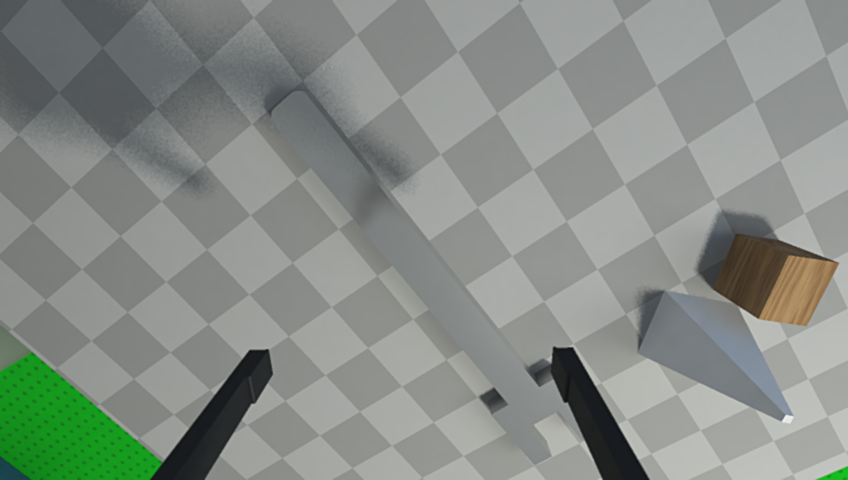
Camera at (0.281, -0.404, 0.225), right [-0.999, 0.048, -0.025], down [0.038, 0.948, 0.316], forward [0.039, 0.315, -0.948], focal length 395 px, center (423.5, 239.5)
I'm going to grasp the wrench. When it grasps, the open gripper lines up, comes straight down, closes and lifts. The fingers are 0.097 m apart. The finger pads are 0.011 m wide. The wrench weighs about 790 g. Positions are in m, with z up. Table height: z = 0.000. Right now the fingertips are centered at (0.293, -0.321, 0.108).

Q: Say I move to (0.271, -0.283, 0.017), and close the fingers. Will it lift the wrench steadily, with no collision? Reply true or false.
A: false

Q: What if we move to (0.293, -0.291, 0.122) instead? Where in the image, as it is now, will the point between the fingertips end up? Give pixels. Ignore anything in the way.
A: (412, 461)

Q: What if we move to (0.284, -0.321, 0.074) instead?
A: (435, 310)

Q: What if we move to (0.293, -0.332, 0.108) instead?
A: (408, 334)

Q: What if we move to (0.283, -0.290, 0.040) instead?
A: (439, 333)

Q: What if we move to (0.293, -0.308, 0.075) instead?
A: (416, 340)

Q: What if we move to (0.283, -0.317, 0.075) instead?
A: (437, 322)

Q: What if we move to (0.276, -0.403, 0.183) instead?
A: (481, 118)
